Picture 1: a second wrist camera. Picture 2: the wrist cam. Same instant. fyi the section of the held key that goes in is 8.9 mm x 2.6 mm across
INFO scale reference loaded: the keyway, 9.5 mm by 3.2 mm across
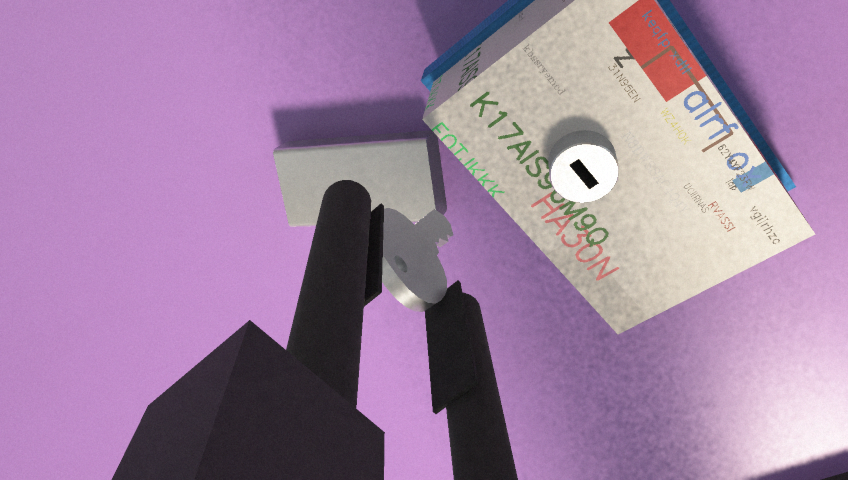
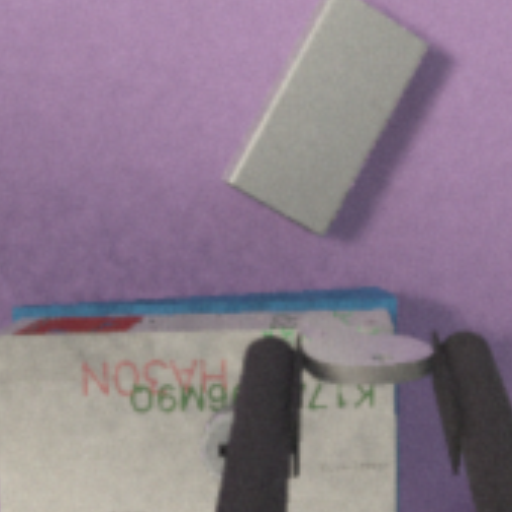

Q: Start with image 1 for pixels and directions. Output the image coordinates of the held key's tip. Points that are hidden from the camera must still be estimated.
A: [443, 222]
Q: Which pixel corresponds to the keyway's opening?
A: [584, 174]
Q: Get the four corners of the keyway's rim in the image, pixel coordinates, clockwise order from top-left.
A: [568, 164], [578, 158], [599, 183], [589, 189]
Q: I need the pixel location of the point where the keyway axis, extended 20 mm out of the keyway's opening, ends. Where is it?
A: [590, 213]
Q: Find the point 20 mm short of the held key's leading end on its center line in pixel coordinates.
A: [421, 243]
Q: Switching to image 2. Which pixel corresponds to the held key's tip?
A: [311, 322]
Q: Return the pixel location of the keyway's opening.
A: [238, 449]
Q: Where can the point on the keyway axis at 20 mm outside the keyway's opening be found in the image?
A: [229, 475]
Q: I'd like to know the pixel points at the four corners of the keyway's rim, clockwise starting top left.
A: [217, 443], [258, 442], [258, 456], [217, 457]
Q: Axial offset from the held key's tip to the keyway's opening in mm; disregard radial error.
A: 17 mm
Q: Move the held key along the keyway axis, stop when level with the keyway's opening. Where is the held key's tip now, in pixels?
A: [312, 311]
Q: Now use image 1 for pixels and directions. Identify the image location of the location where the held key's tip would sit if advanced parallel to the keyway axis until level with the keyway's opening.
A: [449, 191]
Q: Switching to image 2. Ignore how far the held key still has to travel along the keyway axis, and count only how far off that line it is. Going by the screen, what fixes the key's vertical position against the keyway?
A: Bring it lower
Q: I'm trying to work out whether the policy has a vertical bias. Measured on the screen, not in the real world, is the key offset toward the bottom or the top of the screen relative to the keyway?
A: Top
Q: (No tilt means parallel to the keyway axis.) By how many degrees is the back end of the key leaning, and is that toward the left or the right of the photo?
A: 19.9°, toward the right.
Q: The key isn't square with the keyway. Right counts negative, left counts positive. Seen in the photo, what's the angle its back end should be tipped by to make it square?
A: 19.9°
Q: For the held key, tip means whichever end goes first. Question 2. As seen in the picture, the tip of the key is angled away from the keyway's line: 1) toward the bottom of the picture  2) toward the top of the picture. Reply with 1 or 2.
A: 2
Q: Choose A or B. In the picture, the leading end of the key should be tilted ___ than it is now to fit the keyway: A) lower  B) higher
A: A
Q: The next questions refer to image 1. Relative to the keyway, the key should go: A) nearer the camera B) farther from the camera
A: A
